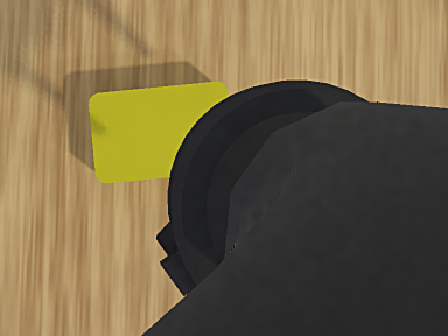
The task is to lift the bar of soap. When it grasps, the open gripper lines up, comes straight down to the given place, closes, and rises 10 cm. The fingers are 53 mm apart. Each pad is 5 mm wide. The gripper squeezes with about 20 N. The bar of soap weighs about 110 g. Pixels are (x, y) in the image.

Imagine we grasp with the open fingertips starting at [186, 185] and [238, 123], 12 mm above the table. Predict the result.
It slips out as the fingers close.
